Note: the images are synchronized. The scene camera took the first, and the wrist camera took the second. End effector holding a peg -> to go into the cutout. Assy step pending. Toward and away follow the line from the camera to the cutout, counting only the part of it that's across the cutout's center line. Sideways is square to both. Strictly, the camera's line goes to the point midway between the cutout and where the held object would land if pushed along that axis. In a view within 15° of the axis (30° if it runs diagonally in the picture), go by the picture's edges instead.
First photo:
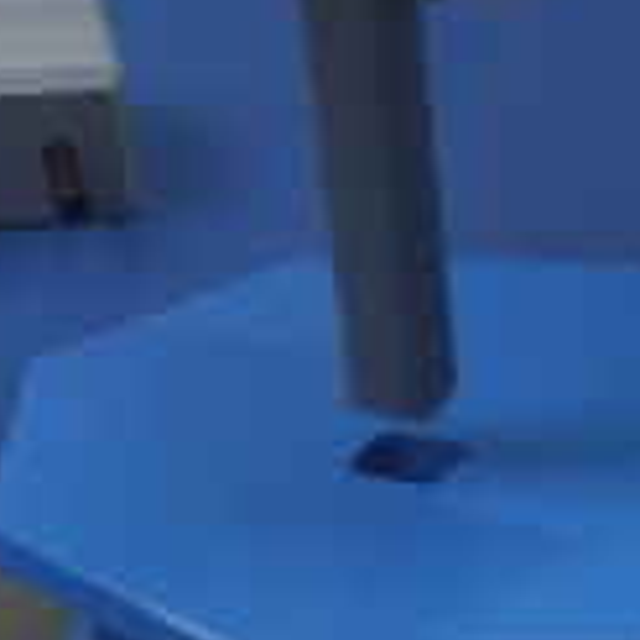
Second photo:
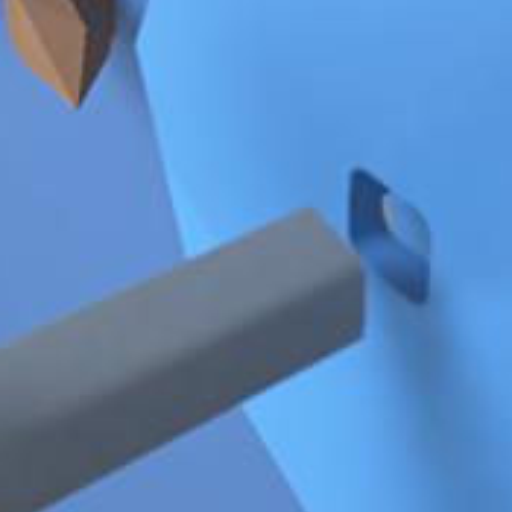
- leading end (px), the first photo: (404, 393)
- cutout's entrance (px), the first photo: (408, 458)
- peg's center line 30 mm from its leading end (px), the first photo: (365, 56)
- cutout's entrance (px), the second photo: (387, 235)
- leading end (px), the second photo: (333, 271)
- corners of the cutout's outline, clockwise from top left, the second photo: (350, 158), (433, 221), (427, 316), (346, 247)
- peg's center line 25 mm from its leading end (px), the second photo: (22, 425)
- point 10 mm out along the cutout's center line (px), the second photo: (291, 295)
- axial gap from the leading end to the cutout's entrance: 5.9 mm
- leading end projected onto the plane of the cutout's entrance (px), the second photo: (388, 236)
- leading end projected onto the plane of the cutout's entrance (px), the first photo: (409, 457)
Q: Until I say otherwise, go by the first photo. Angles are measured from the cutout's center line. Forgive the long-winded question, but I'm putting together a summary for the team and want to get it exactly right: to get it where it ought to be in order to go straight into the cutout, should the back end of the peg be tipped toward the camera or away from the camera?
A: Away
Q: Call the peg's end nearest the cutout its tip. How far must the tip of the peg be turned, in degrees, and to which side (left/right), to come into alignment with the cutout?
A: 2 degrees, left
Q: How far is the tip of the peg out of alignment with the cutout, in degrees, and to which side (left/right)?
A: 2 degrees, right
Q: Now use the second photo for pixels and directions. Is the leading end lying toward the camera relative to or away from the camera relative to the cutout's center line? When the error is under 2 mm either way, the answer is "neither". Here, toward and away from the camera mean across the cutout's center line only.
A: neither
